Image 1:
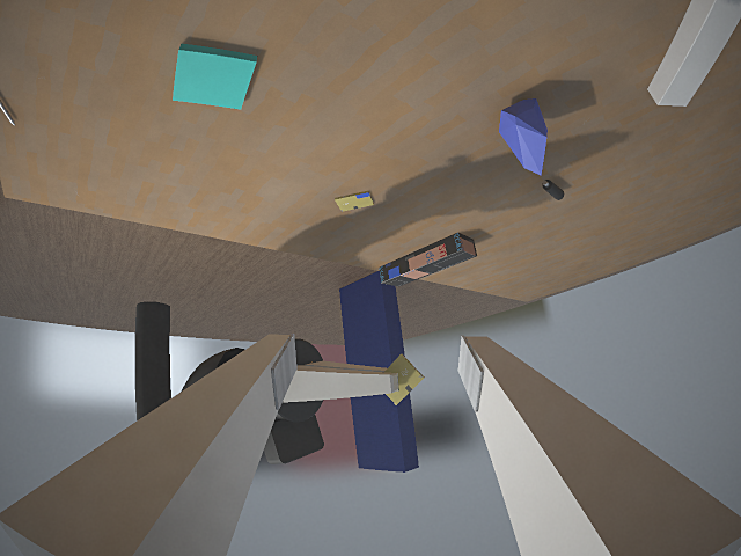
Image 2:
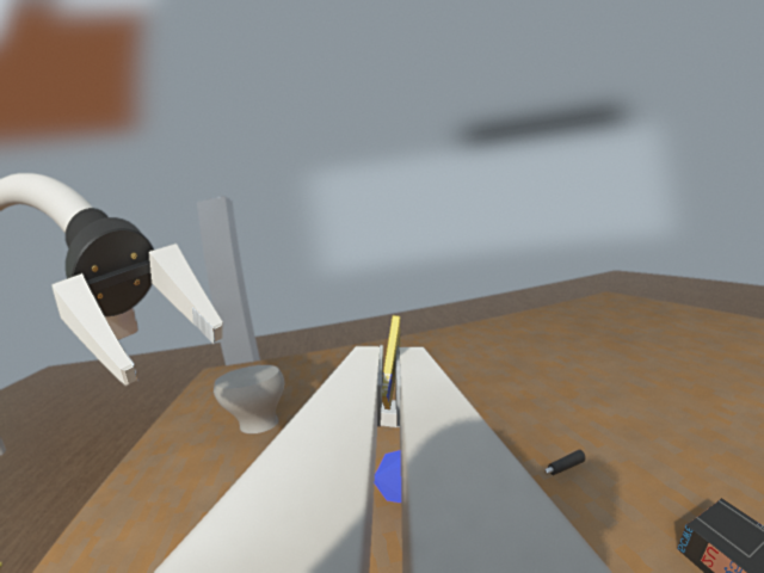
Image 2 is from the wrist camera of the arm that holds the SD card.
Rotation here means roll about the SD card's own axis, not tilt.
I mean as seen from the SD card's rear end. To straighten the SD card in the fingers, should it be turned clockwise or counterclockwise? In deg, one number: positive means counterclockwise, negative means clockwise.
+8
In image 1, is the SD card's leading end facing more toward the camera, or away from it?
Toward
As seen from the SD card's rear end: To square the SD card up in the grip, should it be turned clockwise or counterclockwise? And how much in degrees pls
Counterclockwise, 8 degrees
